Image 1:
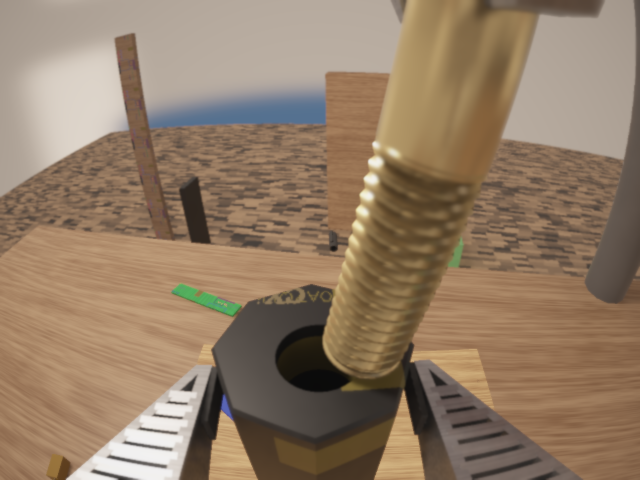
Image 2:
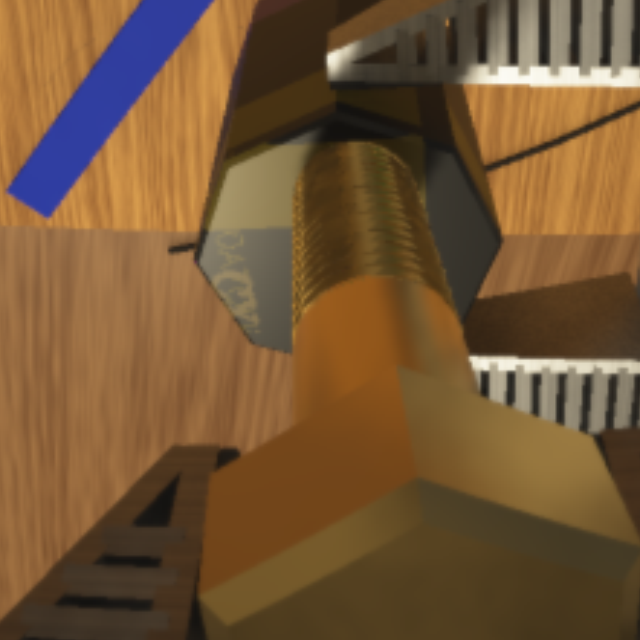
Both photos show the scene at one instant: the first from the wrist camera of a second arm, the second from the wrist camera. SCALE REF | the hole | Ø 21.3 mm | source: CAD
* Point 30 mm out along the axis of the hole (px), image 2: (369, 363)
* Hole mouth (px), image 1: (319, 355)
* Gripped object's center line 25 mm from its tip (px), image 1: (392, 267)
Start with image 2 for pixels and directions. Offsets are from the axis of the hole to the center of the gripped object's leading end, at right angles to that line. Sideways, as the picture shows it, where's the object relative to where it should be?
Too far left
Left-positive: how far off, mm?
1.2 mm
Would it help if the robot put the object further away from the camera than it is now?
Yes
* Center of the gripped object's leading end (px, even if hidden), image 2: (354, 198)
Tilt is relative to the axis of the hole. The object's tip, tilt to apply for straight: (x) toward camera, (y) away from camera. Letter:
x
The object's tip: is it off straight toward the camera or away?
Away, by 10°.
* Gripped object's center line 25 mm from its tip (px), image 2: (364, 263)
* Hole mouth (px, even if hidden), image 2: (363, 246)
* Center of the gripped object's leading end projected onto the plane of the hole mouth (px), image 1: (361, 351)
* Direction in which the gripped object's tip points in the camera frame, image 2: [-0.10, -0.25, 0.96]
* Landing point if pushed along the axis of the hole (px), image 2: (354, 192)
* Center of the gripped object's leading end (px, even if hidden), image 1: (361, 346)
